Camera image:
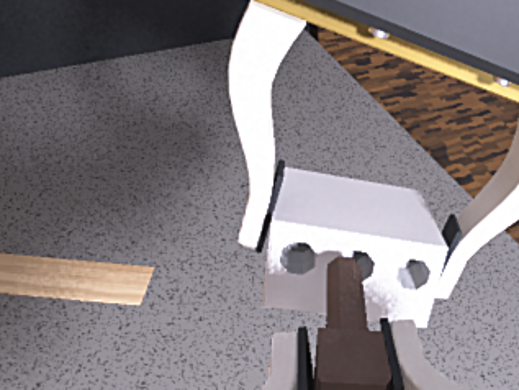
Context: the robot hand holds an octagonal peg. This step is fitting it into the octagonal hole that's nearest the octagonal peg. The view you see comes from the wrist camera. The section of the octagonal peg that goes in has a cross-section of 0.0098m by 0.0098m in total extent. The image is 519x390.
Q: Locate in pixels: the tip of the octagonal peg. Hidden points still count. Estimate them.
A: [343, 271]

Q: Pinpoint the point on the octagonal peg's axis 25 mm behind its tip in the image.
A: [345, 313]

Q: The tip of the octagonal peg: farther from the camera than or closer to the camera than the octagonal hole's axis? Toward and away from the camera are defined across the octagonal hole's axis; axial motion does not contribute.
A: closer

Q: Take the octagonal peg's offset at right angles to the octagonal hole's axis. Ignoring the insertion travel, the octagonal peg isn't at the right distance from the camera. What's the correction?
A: Move it farther from the camera.

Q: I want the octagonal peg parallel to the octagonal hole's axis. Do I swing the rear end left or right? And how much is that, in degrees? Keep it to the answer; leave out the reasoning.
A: 2° right

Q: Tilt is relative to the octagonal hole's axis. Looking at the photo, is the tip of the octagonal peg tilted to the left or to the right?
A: To the right.

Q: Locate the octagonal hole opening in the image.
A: [357, 266]

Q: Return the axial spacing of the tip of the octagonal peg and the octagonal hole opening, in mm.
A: 8.4

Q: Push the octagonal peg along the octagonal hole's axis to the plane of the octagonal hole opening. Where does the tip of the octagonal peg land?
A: [342, 259]

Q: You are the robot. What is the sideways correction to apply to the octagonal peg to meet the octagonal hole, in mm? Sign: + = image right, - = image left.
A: +4.2 mm
